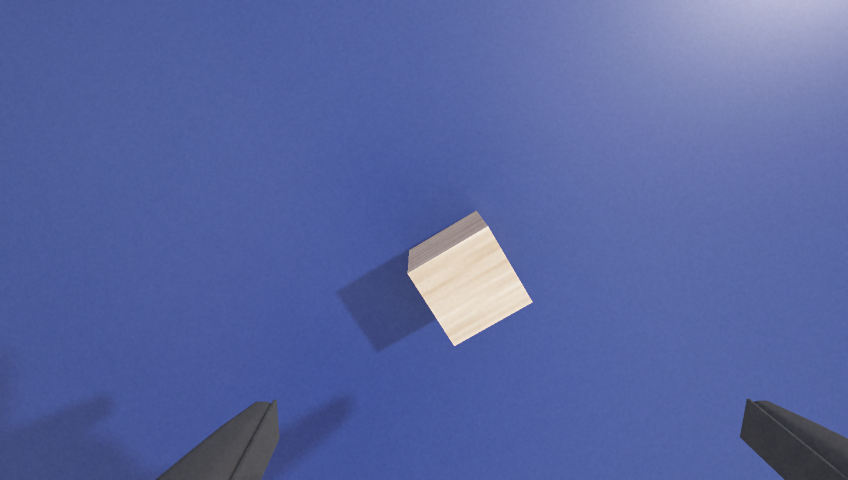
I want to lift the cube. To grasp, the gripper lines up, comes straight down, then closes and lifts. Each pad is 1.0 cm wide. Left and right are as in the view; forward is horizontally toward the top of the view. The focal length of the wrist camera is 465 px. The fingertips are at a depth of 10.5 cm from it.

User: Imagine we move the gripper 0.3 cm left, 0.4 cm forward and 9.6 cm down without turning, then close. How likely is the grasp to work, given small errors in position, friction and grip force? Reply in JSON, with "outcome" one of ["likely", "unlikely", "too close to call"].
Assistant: {"outcome": "likely"}

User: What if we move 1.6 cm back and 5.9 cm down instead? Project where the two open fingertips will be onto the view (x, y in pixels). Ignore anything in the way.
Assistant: (330, 357) and (623, 357)

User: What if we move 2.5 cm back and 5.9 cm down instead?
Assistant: (331, 382) and (621, 382)

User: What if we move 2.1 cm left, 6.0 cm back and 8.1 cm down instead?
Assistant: (293, 429) and (541, 428)
